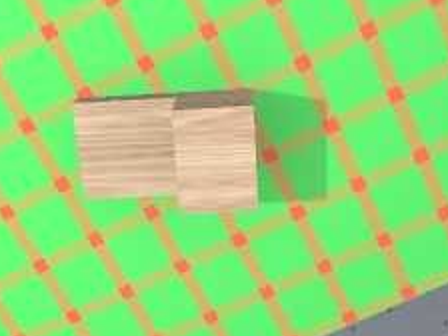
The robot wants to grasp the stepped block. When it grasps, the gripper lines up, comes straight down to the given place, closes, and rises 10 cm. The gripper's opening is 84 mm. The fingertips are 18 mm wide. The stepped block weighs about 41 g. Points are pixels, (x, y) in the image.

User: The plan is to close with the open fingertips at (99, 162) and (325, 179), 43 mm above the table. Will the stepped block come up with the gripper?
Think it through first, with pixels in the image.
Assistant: Way in: clear.
Between the pads: nothing. They close 5 mm short of it.
Answer: No.
